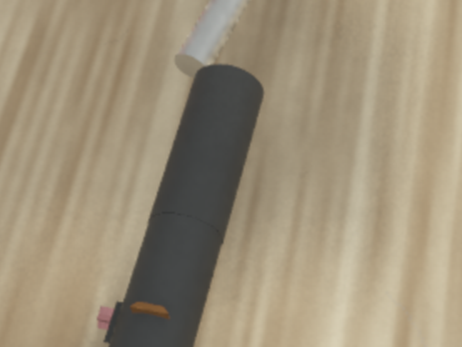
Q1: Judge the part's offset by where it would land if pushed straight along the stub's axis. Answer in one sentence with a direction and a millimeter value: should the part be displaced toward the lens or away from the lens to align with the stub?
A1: It should be displaced 5 mm away from the lens.

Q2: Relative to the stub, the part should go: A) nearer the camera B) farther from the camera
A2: B

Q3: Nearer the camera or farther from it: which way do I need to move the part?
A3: Farther from it.

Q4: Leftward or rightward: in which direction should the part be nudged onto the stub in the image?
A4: Leftward

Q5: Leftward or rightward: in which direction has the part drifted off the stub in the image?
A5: Rightward

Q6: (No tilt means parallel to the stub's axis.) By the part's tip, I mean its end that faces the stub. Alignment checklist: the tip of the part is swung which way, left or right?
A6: left
